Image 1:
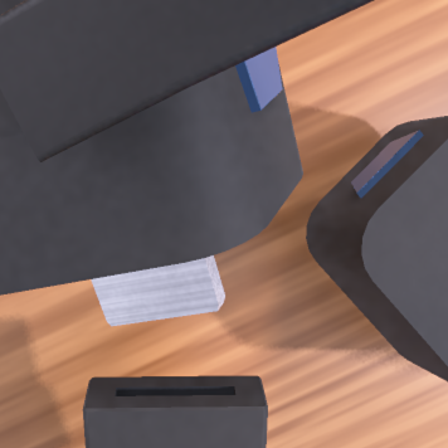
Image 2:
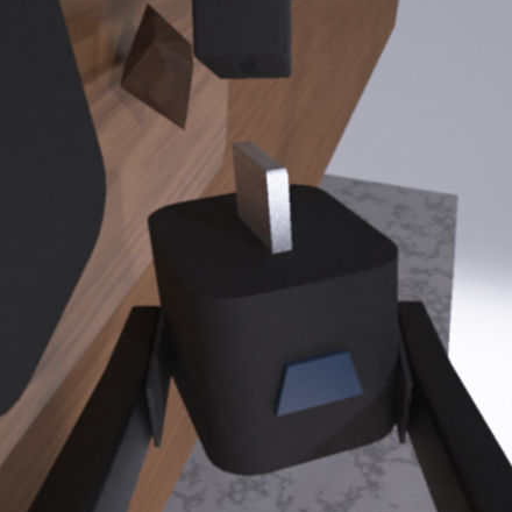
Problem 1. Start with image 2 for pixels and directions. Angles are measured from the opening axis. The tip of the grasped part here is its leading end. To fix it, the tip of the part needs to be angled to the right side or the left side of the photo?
It needs to be angled to the right side.
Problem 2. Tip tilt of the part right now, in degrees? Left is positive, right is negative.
+3°
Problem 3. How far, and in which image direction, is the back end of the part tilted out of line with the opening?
3° to the right
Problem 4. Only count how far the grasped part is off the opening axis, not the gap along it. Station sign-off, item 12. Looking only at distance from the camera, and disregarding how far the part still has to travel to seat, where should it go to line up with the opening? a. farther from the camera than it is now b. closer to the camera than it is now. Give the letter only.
b
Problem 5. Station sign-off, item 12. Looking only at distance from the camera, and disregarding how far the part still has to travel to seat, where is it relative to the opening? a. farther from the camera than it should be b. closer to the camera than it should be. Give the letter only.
a
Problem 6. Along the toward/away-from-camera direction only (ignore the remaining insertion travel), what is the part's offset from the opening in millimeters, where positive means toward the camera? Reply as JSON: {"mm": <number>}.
{"mm": -1}
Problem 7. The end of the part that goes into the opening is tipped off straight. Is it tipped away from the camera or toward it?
toward
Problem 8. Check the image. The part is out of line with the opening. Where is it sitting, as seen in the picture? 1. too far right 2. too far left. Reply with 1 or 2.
1
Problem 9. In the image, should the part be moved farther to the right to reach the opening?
No
